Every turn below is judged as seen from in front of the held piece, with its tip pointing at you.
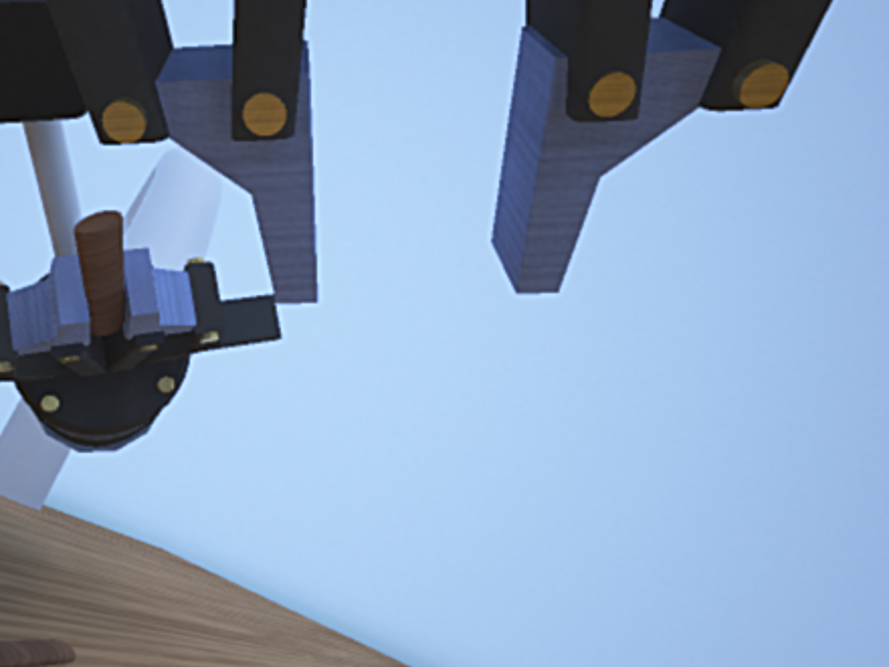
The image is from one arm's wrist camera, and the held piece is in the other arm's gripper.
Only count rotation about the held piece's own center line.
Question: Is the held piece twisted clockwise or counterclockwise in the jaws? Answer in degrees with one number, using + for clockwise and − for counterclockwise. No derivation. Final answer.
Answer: -17
